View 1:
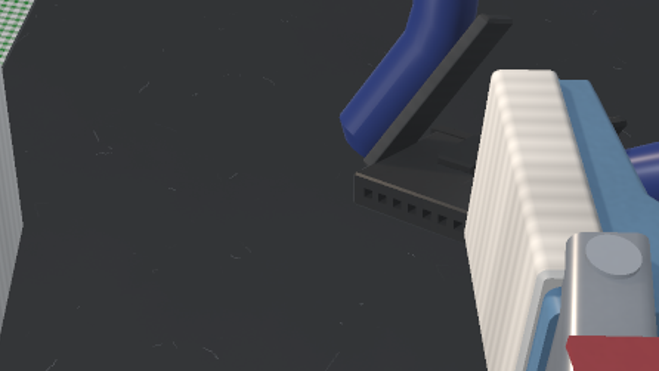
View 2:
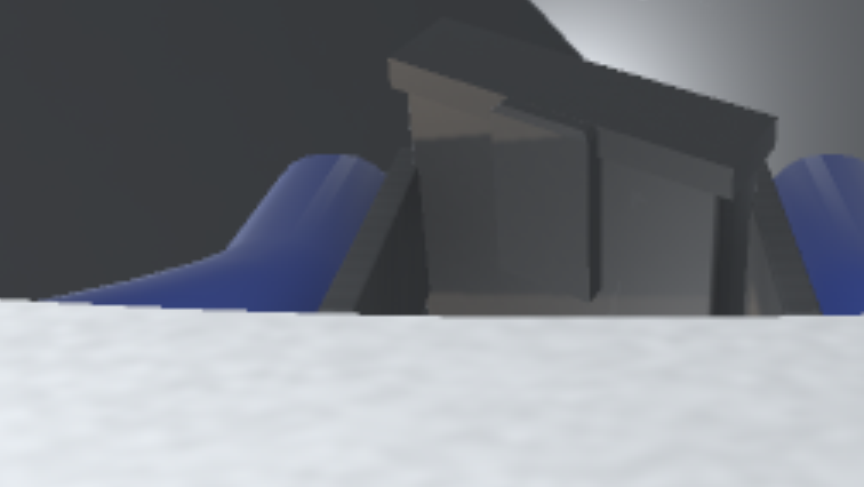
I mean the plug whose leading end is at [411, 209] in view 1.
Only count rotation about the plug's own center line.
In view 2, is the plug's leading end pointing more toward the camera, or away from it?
away

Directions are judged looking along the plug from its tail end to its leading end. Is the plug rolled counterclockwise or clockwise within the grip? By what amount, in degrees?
clockwise, 30°

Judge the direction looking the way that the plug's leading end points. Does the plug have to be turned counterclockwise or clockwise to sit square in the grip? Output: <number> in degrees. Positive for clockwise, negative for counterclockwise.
-30

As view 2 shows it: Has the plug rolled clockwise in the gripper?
yes

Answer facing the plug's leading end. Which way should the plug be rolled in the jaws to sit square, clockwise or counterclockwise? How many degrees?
clockwise, 30°
